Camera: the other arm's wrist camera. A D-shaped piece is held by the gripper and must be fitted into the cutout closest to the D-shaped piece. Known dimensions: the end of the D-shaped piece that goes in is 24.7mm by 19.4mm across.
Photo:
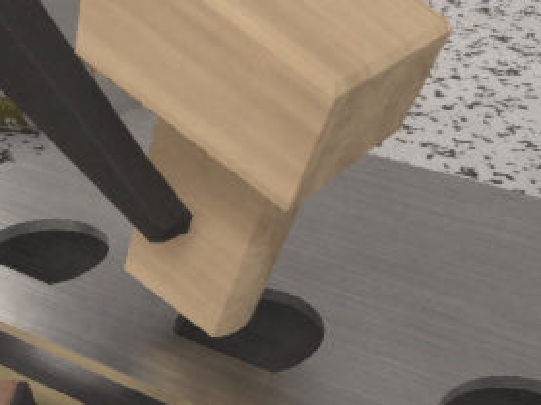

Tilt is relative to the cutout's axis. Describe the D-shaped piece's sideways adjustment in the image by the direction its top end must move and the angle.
Left, 18°
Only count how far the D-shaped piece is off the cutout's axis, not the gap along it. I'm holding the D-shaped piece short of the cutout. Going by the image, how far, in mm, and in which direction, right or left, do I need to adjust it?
10.3 mm, right
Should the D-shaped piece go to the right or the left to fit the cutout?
It should go to the right.
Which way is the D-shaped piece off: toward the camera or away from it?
Away from the camera, 6.9 mm.
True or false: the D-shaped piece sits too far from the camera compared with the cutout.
True
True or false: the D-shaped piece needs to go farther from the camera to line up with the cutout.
False
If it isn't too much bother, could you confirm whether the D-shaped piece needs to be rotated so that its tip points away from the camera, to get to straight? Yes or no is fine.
No
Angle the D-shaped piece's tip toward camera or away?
toward
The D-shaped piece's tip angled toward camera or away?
away
